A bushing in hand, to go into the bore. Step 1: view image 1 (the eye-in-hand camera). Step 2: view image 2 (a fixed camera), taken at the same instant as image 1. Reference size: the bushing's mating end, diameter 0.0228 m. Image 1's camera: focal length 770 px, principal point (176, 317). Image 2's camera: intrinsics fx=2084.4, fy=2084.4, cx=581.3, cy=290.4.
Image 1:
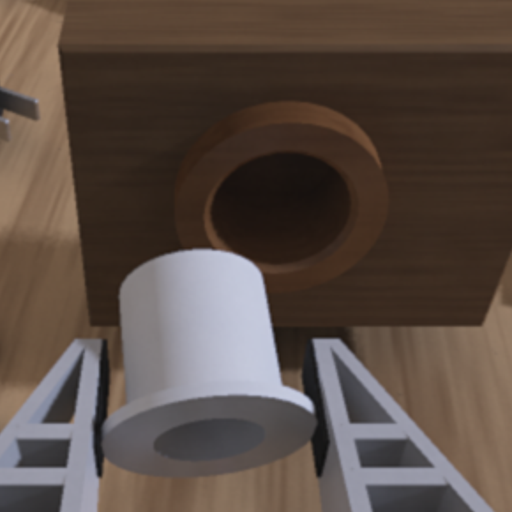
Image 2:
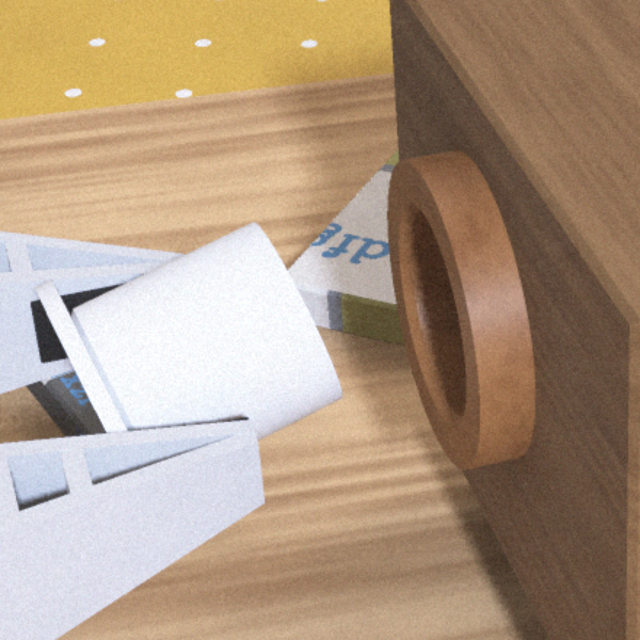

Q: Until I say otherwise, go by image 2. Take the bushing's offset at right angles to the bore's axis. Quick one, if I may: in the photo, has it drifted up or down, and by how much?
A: Up, 3.6 mm
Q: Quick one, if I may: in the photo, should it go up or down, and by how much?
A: Down, 3.6 mm
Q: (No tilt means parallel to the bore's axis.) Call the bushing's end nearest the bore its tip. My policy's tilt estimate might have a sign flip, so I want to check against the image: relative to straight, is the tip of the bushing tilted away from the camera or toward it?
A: The tip is tilted toward the camera.
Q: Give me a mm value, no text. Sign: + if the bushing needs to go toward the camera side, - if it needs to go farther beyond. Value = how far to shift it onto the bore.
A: 15.5
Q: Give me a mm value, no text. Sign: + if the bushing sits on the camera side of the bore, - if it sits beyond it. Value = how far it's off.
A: -15.5
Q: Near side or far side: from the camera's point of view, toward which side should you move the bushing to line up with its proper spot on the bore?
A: Near side
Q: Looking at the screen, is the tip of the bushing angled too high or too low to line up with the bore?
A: Too high
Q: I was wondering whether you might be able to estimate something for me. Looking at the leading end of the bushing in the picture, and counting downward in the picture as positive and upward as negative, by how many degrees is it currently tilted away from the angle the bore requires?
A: -15°
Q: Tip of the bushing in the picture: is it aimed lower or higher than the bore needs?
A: higher
